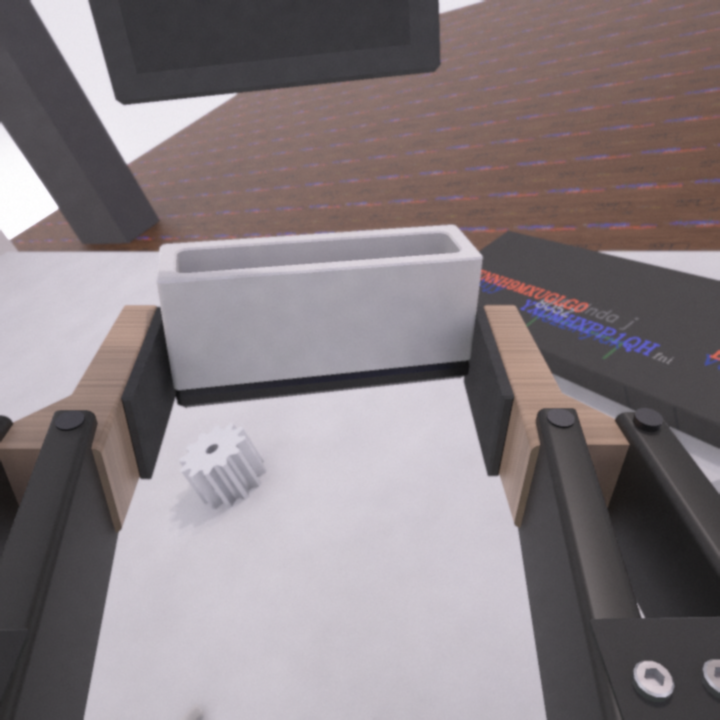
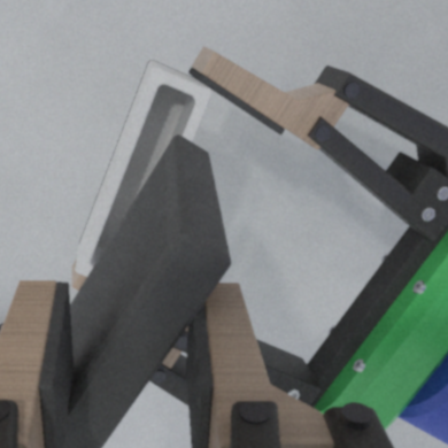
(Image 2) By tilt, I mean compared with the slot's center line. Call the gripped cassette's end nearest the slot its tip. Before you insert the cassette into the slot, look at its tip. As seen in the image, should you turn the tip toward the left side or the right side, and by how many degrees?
The left side, 3.0 degrees

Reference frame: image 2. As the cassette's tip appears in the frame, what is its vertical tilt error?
Tip tilted up

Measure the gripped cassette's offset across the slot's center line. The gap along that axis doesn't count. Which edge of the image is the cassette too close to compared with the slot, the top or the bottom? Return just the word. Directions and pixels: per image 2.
bottom

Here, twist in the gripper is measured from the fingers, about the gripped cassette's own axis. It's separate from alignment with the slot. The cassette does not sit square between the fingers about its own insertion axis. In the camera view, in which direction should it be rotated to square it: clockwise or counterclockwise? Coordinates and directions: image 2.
Counterclockwise

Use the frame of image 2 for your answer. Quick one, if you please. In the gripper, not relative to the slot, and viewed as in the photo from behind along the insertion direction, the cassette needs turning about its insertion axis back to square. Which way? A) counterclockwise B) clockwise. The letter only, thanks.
A

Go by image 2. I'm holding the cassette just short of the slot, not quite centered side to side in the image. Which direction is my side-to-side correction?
Rightward.

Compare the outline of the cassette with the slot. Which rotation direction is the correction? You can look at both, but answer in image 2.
Counterclockwise

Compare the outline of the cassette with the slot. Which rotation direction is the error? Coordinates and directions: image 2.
Clockwise
